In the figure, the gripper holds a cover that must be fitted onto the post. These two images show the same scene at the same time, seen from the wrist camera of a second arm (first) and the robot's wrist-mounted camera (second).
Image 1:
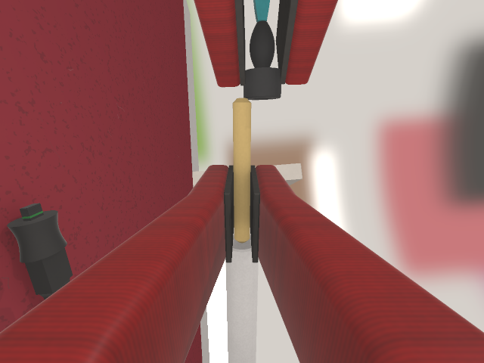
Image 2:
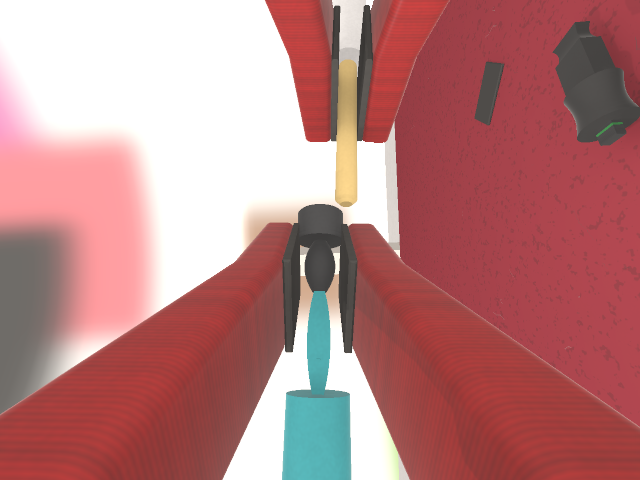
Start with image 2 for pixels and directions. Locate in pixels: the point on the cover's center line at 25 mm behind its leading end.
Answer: (319,308)
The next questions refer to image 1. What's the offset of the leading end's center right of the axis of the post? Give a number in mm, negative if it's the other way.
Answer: 6
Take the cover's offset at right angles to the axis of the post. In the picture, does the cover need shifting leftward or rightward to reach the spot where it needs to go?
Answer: It needs shifting leftward.
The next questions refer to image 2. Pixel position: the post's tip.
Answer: (346,204)
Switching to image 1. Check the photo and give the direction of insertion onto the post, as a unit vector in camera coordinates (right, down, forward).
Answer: [0.00, 0.96, 0.29]
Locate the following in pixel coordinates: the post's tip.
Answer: (241,98)
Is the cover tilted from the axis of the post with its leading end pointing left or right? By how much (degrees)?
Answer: Right, 2°
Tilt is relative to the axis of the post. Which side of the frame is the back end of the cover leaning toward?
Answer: Left
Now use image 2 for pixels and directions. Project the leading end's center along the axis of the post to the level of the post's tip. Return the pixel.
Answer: (320,212)
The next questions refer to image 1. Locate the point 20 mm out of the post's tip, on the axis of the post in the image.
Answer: (241,21)
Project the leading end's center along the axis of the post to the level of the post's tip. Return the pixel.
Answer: (262,99)
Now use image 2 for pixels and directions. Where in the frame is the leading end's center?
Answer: (320,213)
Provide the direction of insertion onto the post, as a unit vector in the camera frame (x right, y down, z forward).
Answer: [0.04, -0.93, 0.36]
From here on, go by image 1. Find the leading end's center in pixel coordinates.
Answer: (262,98)
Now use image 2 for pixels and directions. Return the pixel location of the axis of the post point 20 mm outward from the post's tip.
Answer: (345,282)
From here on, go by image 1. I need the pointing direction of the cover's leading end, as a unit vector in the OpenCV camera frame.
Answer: [0.03, 0.96, 0.28]
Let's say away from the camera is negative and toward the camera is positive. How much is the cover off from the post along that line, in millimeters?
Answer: -5 mm
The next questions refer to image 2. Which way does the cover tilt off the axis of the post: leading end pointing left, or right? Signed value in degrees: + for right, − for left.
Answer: -2
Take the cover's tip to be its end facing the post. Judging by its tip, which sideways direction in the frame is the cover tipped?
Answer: Left
